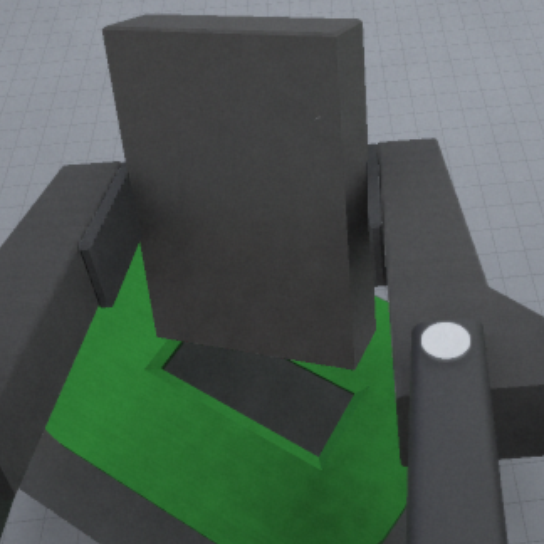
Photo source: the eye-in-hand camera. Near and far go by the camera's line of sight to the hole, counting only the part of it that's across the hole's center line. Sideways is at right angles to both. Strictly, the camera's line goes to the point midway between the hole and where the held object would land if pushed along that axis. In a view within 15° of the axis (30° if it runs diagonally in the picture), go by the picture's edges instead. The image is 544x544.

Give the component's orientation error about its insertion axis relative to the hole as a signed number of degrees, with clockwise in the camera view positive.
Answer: -12°
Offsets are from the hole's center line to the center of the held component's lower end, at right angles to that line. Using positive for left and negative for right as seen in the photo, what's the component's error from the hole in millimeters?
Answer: -4.1 mm
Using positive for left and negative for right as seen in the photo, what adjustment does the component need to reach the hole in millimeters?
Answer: +4.1 mm
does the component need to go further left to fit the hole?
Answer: yes
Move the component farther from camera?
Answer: Yes
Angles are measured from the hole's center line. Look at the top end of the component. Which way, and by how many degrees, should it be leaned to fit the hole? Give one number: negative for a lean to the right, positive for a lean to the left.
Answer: +10°
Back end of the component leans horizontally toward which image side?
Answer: Right
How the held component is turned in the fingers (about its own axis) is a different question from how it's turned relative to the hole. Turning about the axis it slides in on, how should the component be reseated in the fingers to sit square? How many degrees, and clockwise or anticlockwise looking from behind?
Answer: 19 degrees anticlockwise
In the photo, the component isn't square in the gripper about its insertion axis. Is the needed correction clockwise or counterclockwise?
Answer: Counterclockwise
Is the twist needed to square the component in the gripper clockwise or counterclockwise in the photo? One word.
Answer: counterclockwise
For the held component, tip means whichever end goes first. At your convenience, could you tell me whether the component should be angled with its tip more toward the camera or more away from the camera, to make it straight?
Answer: Away
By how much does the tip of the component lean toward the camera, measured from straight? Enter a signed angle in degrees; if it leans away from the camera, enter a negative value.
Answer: 27°
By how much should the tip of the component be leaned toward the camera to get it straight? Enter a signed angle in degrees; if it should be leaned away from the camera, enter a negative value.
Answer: -27°
